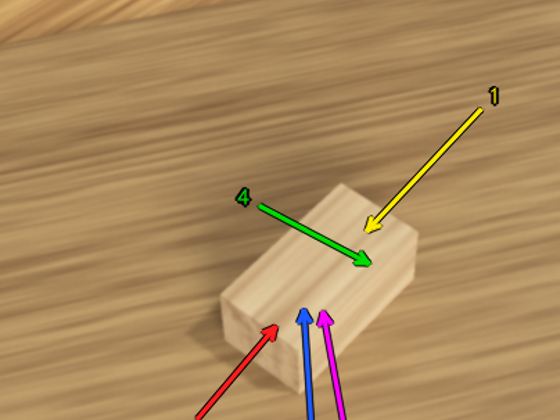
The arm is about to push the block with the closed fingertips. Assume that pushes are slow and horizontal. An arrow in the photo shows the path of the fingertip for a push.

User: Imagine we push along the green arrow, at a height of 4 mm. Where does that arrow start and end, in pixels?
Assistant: From [260, 206] to [368, 263]

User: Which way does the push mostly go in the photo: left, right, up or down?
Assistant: right

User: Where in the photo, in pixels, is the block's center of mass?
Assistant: [320, 286]

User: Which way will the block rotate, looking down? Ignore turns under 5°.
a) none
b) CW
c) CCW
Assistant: b
